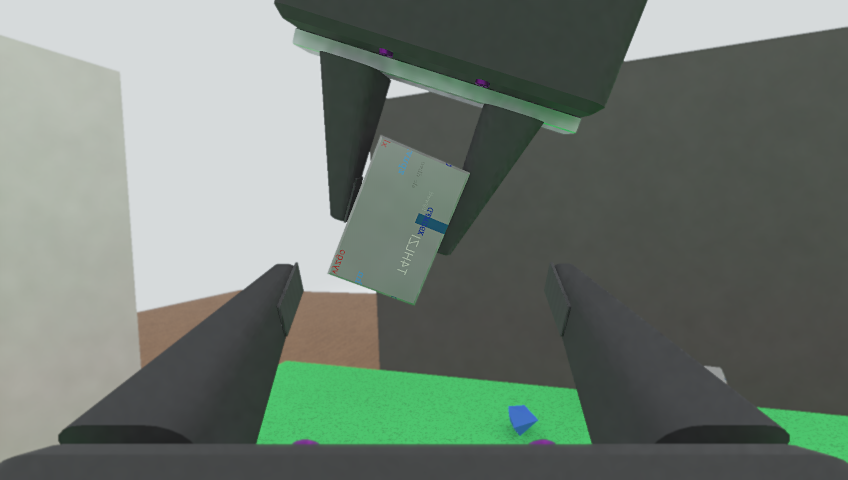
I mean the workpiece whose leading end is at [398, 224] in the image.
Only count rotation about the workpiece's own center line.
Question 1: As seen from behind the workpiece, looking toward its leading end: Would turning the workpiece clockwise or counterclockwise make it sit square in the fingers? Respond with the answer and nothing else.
clockwise

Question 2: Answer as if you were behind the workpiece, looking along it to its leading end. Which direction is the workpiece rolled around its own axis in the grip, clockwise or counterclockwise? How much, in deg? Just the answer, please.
4.7° counterclockwise
